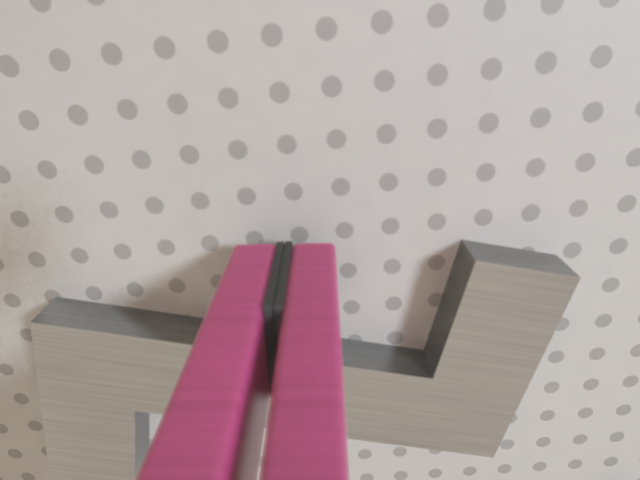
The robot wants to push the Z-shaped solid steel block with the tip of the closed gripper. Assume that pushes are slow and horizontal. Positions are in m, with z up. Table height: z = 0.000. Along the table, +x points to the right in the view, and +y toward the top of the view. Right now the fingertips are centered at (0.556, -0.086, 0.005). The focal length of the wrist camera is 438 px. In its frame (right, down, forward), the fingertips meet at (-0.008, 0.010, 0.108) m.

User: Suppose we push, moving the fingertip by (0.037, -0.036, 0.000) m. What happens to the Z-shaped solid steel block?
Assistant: It slides, and turns clockwise by about 15° (seen from above).
